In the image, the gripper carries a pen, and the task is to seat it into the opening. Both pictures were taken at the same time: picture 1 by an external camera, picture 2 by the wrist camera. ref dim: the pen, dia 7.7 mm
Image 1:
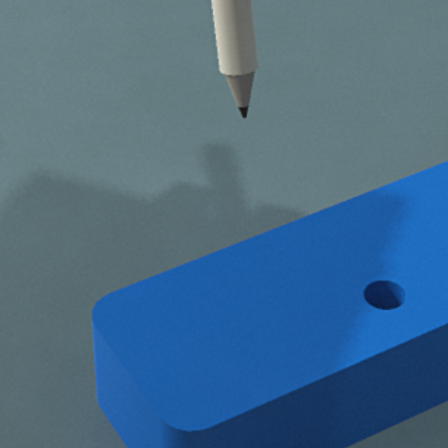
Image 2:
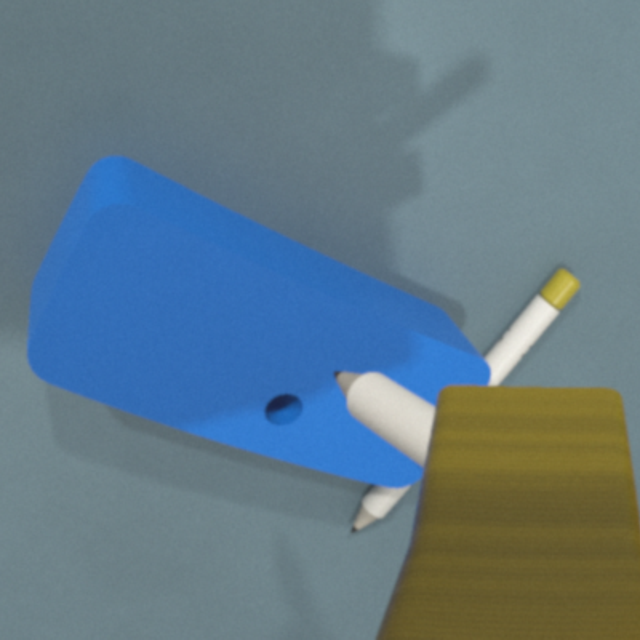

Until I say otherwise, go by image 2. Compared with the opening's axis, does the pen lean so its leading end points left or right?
left
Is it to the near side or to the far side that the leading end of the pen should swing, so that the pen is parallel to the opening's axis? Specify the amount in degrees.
near side, 9°
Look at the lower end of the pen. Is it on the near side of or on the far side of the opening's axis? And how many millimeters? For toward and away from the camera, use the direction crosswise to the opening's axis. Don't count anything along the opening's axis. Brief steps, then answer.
Image 2: leading end at [335, 373], opening at [283, 409]
Image 1: leading end at [244, 117], opening at [384, 294]
Let g be the gap along the axis, d the offset away from image 2's camera, and s the offset to the right in image 2
s ≈ 11.5 mm
In image 2 it looks -2.3 mm out along the axis: 0.65 g + 0.76 d - 0.04 s = -2.3
In image 1 it looks -30.6 mm across the axis (right is positive): 1.0 d + 0.02 s = -30.6
Solving: g = 33.2 mm, d = -30.8 mm
Answer: near side, 30.8 mm
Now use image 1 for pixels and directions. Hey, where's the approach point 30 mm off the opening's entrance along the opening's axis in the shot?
[394, 182]
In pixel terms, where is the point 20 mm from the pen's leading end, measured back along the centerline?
[234, 23]
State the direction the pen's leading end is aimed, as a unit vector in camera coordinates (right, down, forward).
[0.12, 0.93, 0.34]
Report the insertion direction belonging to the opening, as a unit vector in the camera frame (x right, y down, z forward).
[0.01, 0.81, 0.59]
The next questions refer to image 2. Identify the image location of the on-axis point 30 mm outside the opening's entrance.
[327, 506]
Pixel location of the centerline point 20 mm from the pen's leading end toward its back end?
[404, 420]
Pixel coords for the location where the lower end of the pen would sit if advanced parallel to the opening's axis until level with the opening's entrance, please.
[284, 274]
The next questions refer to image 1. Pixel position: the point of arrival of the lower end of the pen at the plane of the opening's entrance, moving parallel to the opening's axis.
[243, 239]
